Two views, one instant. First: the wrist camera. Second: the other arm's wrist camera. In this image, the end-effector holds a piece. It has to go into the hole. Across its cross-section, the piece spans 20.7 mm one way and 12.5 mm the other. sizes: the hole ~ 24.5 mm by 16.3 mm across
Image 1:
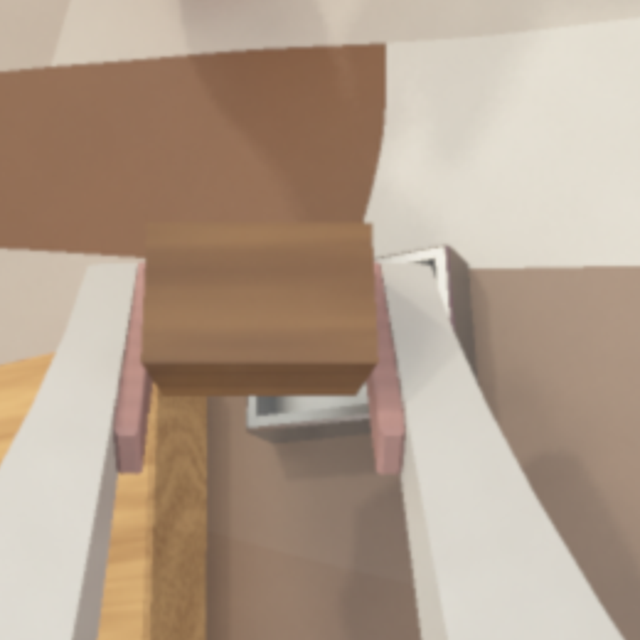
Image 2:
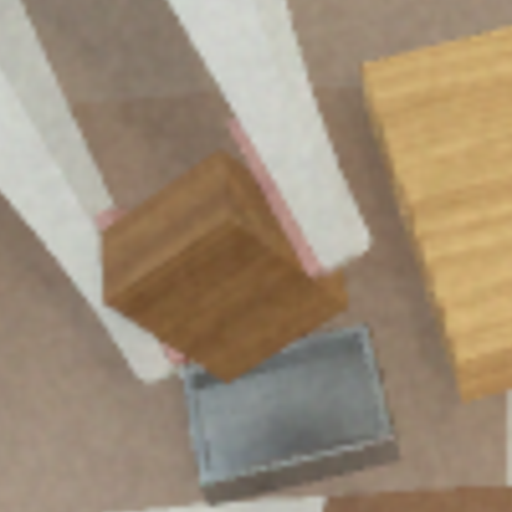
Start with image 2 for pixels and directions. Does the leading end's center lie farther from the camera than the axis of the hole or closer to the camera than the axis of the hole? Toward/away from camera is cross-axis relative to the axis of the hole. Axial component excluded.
Farther

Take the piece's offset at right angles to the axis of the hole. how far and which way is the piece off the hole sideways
2.9 mm right

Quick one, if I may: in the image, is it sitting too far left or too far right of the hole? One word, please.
right

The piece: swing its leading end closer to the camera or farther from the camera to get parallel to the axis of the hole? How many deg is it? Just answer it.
Farther, 11.4 deg

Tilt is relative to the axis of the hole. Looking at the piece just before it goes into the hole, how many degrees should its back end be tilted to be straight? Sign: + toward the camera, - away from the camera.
+11.4°

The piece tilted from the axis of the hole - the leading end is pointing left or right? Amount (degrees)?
Right, 29.2 deg

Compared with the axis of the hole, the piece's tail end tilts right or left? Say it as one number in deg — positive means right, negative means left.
-29.2

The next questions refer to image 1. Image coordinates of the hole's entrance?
[345, 337]

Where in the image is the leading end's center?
[259, 337]

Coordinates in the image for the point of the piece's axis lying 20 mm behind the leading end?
[259, 299]

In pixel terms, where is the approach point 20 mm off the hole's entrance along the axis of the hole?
[263, 284]

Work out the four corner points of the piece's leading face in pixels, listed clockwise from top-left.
[167, 280], [351, 280], [355, 396], [162, 396]

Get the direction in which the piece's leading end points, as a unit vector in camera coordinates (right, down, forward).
[0.00, 0.41, 0.91]

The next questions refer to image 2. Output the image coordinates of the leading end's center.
[282, 310]

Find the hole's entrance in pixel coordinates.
[285, 401]

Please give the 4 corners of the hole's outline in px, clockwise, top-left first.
[190, 373], [359, 332], [382, 430], [208, 472]

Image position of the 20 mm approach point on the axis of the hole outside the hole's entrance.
[263, 326]

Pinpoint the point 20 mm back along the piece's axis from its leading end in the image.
[181, 239]

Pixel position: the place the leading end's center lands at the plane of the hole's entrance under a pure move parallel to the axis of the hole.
[298, 370]

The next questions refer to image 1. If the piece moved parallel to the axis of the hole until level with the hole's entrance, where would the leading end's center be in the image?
[325, 375]

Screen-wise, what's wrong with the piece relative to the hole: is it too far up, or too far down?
It's too far down on the screen.

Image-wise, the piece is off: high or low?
Low
